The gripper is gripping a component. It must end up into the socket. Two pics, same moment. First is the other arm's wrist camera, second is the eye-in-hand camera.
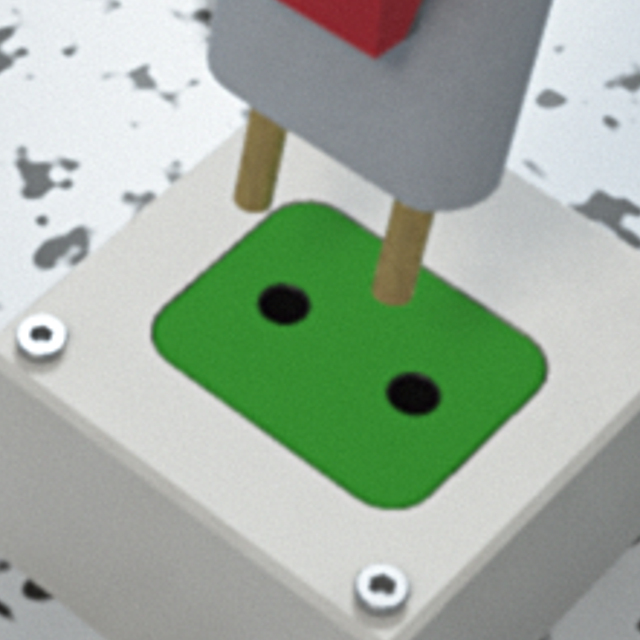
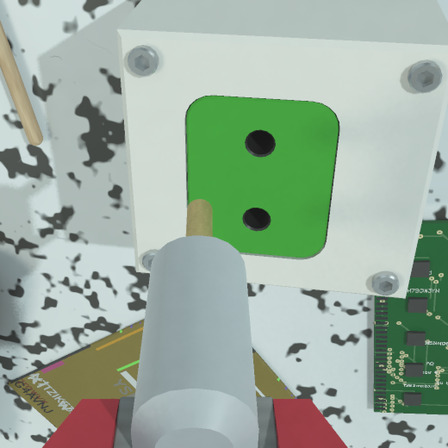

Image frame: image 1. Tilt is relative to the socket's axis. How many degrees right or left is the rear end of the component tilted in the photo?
4° right.
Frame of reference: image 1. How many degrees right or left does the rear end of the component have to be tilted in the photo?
4° left.
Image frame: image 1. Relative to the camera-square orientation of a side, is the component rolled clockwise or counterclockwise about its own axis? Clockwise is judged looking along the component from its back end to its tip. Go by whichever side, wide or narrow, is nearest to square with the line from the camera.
clockwise
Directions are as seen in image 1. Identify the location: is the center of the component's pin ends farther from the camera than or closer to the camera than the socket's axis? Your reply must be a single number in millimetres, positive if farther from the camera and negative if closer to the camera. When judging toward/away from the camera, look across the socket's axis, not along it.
-7
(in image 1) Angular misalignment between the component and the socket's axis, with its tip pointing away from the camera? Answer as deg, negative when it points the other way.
-8
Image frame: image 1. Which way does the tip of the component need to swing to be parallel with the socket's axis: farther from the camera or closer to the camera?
farther
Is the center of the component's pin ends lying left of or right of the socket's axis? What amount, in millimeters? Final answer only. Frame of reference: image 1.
5 mm left
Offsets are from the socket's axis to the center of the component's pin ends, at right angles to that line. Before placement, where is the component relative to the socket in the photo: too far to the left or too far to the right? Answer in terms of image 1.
It's too far to the left.
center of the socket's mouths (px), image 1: (347,348)
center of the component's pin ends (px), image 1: (320,248)
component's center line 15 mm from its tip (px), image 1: (344,144)
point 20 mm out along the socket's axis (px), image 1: (364,240)
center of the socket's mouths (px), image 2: (258,182)
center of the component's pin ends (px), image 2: (200,252)
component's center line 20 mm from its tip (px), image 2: (198,327)
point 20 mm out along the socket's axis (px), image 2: (248,237)
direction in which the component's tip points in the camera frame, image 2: [0.00, -0.52, 0.85]
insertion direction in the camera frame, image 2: [0.15, -0.54, 0.83]
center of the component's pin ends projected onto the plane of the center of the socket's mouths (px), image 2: (219,179)
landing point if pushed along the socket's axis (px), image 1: (300,390)
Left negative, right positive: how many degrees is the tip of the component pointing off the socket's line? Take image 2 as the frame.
-9°
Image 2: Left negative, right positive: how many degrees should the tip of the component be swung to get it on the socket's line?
9°
